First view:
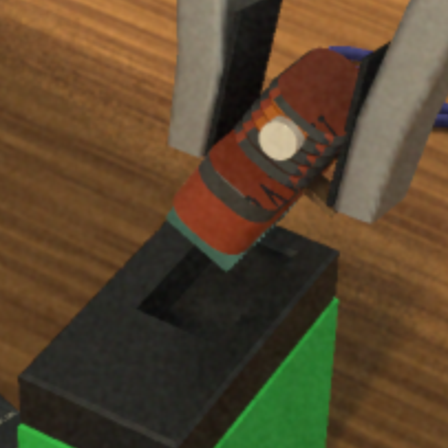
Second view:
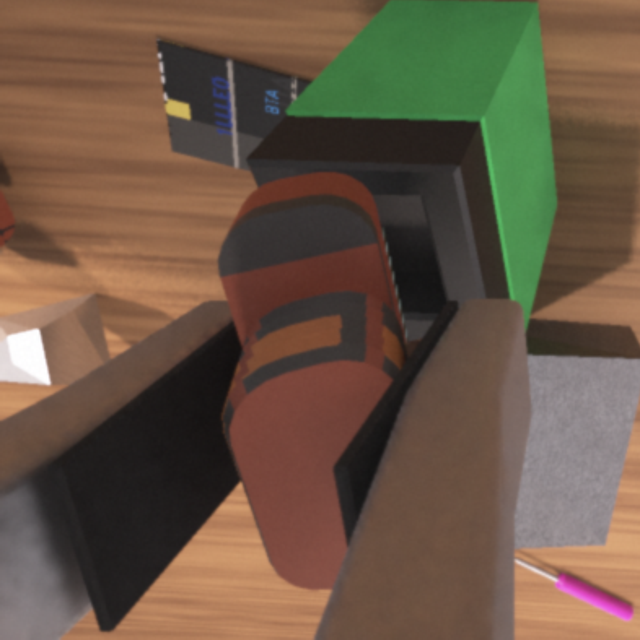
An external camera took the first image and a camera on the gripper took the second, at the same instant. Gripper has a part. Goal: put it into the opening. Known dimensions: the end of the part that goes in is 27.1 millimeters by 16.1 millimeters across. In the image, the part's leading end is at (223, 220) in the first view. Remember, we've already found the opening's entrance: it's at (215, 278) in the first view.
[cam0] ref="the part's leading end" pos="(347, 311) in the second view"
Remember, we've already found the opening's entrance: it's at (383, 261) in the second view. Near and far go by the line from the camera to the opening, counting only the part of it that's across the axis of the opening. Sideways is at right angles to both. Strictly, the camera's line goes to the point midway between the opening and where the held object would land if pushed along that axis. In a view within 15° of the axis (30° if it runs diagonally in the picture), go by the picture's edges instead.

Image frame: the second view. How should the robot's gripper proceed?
Tilt the part's tail end 12° left and 28° away from the camera, pivoting on its leading end. Move the part 1 mm right and 2 mm away from the camera. Then guide it straight in.
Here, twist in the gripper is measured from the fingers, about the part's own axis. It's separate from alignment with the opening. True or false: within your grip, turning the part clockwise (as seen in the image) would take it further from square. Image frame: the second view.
False
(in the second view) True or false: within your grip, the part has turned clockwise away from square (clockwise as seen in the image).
False
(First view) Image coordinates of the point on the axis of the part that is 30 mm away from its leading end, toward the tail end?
(306, 119)
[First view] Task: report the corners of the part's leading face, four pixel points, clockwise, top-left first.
(166, 219), (221, 172), (277, 221), (225, 271)
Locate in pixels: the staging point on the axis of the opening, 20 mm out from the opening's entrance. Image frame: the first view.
(217, 206)
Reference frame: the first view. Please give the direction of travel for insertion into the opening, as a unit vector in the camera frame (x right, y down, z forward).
[-0.10, 0.75, 0.66]
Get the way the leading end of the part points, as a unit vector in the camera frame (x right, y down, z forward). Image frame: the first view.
[-0.58, 0.66, 0.48]
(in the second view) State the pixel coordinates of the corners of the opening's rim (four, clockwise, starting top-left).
(308, 196), (418, 199), (448, 318), (353, 314)
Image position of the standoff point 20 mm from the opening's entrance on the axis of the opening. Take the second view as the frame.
(335, 352)
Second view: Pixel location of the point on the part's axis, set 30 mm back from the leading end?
(339, 432)
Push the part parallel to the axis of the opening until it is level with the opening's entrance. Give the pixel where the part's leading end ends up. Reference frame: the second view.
(380, 251)
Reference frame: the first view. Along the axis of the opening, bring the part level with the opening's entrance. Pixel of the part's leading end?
(221, 271)
